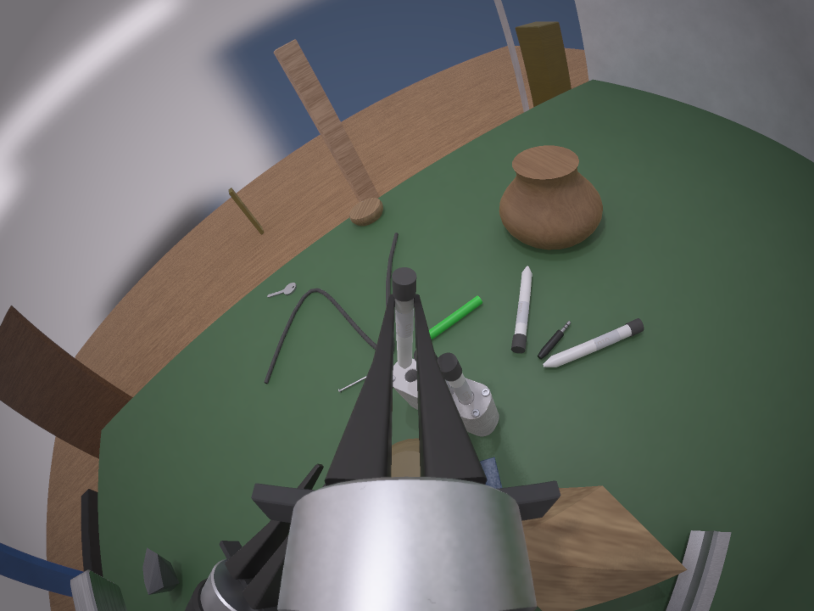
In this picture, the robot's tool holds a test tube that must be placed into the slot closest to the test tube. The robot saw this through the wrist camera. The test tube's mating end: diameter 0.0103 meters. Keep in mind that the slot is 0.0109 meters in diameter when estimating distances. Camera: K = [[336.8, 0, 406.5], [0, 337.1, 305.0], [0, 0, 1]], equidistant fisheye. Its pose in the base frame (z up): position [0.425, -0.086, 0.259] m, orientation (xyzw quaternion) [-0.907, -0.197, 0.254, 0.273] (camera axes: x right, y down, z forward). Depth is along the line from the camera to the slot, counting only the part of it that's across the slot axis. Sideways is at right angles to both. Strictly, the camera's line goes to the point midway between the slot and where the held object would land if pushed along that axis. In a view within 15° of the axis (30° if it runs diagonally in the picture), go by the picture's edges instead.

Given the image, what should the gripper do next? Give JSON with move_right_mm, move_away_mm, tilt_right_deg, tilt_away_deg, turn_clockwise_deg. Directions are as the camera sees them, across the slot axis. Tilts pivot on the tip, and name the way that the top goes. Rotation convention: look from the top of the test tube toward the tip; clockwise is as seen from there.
{"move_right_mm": 0.1, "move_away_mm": 0.0, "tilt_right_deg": -17, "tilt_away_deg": 12, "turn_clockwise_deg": 0}
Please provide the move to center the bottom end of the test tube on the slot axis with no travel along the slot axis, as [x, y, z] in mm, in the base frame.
[0.0, 0.1, 0.0]
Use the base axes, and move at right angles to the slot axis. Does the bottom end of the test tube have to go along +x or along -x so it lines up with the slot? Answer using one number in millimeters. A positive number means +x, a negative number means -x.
0.0
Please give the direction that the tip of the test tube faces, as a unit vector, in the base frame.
[-0.31, -0.18, -0.93]
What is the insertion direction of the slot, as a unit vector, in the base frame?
[0.00, 0.00, -1.00]
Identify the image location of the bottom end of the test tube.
(404, 367)
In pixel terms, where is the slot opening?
(411, 375)
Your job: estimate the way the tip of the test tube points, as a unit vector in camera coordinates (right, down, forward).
[0.00, 0.63, 0.78]
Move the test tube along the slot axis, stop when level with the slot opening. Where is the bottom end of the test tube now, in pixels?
(411, 375)
